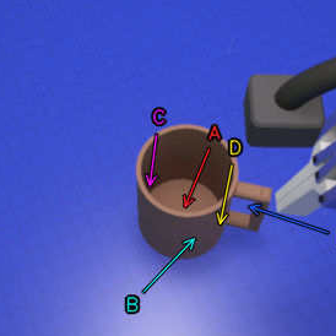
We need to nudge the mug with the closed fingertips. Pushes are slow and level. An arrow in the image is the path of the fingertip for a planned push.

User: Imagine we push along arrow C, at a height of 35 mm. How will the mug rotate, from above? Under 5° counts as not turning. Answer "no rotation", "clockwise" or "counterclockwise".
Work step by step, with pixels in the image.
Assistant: The push goes from (156, 134) to (150, 185).
In the image, it goes mostly down.
The center of mass is at (191, 199). Projected to the push's height, it's at (190, 203).
The push's line passes left of the center of mass.
Pushing down, left of the center of mass, turns it counterclockwise.
Answer: counterclockwise
